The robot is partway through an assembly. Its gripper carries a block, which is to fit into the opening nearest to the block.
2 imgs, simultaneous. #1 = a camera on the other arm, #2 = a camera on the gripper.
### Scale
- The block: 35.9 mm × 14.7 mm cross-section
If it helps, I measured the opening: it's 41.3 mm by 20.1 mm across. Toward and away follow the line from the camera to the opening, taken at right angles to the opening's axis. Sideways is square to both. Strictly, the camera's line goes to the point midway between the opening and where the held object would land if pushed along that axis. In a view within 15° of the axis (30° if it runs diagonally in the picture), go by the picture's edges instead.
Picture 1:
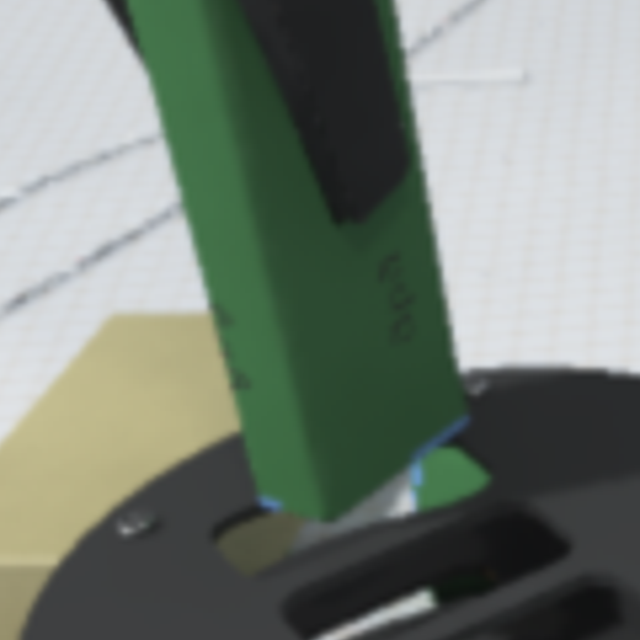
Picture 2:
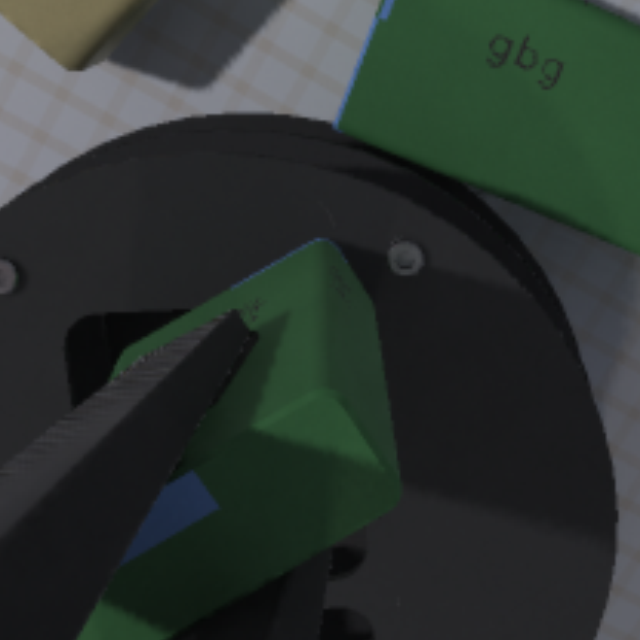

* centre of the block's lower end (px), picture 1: (368, 462)
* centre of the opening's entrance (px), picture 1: (352, 503)
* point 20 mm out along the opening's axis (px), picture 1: (315, 382)
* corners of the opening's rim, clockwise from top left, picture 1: (199, 527), (443, 427), (504, 478), (253, 586)
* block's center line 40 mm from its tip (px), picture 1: (311, 199)
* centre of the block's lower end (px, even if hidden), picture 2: (248, 334)
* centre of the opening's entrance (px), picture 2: (212, 373)
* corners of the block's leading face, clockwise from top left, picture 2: (119, 357), (326, 236), (374, 313), (172, 431)
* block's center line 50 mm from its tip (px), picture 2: (230, 443)
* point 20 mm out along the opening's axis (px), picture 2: (191, 417)
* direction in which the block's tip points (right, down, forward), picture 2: [-0.22, -0.28, 0.93]
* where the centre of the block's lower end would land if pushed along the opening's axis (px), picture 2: (250, 331)
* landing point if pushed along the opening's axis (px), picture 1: (371, 471)
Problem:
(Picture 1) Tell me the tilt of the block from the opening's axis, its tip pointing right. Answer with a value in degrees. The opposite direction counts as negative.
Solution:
-4.0
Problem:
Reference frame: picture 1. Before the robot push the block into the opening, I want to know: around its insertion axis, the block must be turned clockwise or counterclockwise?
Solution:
Clockwise
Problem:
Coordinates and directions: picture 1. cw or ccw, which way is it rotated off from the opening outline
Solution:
ccw
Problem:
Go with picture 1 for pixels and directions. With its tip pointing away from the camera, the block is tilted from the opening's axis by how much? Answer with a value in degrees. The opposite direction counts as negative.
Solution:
-2.2
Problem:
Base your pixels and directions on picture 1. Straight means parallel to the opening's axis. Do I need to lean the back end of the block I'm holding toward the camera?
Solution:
Yes.
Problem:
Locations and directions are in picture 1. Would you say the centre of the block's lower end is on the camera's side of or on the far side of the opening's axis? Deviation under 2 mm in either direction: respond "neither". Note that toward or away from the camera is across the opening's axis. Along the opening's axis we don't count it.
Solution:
far side
